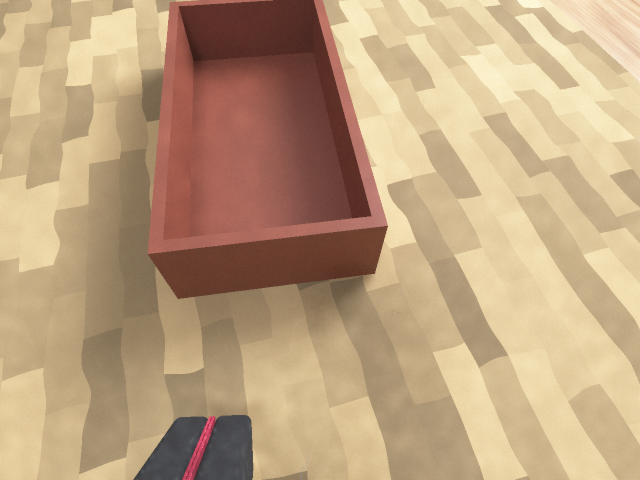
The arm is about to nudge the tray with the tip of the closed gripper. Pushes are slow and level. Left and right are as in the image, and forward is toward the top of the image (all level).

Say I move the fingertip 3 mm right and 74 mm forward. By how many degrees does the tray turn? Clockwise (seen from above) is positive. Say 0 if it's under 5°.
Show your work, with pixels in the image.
The push goes from [213, 446] to [251, 213].
In the image, it goes mostly up.
The center of mass is at [261, 130].
The push's line passes through the center of mass.
Pushing up, through the center of mass, slides it with almost no turn.
Answer: 0

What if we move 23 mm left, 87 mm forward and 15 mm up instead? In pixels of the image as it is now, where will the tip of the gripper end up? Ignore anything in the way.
[172, 153]

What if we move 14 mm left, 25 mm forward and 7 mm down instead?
[182, 358]

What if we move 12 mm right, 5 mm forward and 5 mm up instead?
[259, 422]

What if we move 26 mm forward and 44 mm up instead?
[187, 274]
